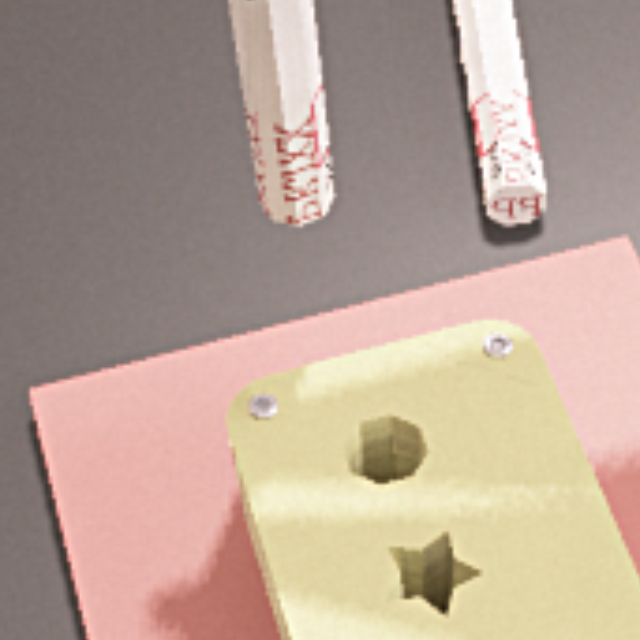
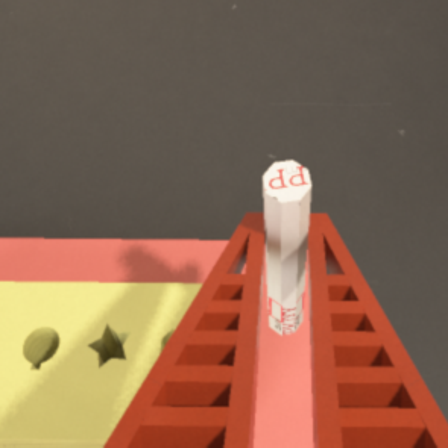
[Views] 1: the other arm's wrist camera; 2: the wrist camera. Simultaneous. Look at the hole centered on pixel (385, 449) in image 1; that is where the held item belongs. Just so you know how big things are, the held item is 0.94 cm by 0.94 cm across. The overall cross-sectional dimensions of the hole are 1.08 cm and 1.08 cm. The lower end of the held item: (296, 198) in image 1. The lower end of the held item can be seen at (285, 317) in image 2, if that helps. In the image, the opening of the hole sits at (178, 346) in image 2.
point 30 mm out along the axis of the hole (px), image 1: (371, 307)
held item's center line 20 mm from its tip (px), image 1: (283, 92)
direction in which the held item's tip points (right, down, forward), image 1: [0.05, 0.59, 0.80]
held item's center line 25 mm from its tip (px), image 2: (285, 280)
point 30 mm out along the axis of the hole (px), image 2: (166, 307)
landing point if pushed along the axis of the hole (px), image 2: (284, 339)
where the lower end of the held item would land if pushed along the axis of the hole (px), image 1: (307, 281)

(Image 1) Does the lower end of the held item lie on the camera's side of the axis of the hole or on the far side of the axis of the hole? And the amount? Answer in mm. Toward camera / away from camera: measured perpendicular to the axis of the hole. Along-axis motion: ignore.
31.1 mm to the far side

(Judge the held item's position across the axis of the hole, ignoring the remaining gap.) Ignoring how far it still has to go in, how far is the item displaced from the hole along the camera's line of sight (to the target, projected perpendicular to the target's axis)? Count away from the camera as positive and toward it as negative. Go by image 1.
+31.1 mm

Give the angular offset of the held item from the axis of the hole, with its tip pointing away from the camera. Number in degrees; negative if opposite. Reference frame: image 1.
0.0
